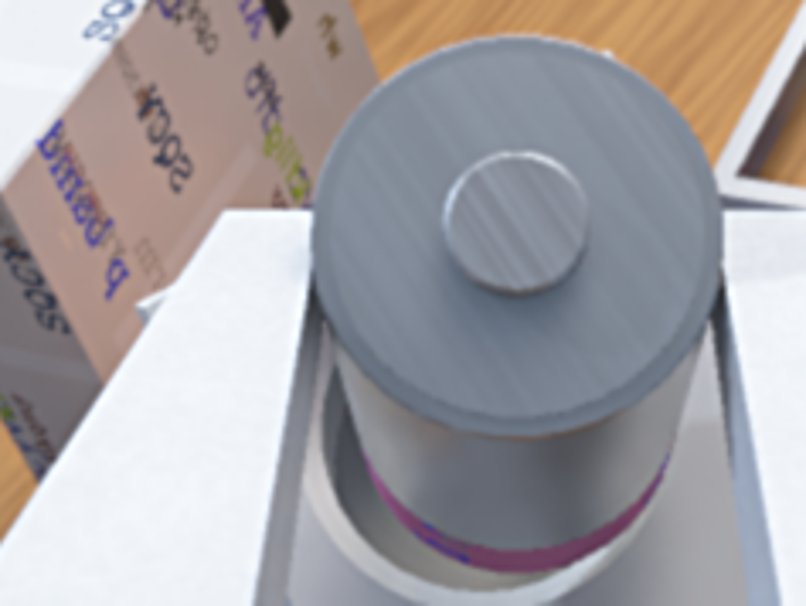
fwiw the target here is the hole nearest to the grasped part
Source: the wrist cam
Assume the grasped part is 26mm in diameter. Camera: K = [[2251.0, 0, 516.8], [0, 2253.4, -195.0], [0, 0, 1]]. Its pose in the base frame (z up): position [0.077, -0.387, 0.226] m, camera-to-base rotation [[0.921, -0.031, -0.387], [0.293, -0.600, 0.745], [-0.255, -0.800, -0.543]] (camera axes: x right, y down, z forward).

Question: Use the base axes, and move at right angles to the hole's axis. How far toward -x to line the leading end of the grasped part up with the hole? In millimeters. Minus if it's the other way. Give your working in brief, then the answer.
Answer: Move to the right ≈ -2.8 mm, along [0.90, 0.38, -0.19]
Move further from the camera ≈ 1.3 mm, along [-0.27, 0.86, 0.43]
x: -2.8 × 0.9 + 1.3 × -0.27 = -2.9 mm
So: 2.9
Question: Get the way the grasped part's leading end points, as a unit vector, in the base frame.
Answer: [-0.36, 0.38, -0.85]
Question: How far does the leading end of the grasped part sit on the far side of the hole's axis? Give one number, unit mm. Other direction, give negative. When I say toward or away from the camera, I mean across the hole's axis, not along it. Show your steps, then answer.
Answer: Leading end at [517, 409], hole at [483, 415]
Gap along the axis ≈ 5.0 mm
Pushed straight in, it lands at [518, 426]
Its miss has a component of 15.0 px nearer to the camera
Scale that way ≈ 11.88 px/mm
Offset = 15.0 / 11.88 = 1.3 mm
So: -1.3
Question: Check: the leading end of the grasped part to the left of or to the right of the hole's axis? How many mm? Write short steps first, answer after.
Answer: Leading end at [517, 409], hole at [483, 415]
Gap along the axis ≈ 5.0 mm
Pushed straight in, it lands at [518, 426]
Its miss has a component of 33.6 px to the right
Scale that way ≈ 11.9 px/mm
Offset = 33.6 / 11.9 = 2.8 mm
So: 2.8 mm right
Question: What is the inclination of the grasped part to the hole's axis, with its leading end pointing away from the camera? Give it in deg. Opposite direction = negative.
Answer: 3
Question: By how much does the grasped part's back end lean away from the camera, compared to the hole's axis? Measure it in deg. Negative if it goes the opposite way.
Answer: -3
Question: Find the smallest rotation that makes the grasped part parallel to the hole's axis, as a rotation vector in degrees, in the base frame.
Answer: [-3, -2, 0]
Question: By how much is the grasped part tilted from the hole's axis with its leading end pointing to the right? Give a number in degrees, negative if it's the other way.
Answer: -1
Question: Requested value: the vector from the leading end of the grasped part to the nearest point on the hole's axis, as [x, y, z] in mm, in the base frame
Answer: [-2.9, 0.0, 1.1]
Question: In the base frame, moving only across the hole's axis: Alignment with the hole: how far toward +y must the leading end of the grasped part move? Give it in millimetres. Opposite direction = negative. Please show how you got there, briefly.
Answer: Move to the right ≈ -2.8 mm, along [0.90, 0.38, -0.19]
Move further from the camera ≈ 1.3 mm, along [-0.27, 0.86, 0.43]
y: -2.8 × 0.38 + 1.3 × 0.86 = 0.1 mm
So: 0.1
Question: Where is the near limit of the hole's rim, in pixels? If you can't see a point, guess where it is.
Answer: [501, 585]
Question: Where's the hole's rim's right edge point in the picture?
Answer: [647, 396]
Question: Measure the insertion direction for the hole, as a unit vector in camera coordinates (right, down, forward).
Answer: [0.02, 0.51, 0.86]
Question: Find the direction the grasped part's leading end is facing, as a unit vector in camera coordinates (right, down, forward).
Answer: [0.00, 0.46, 0.89]
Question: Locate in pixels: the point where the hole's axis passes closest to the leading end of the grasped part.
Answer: [481, 398]
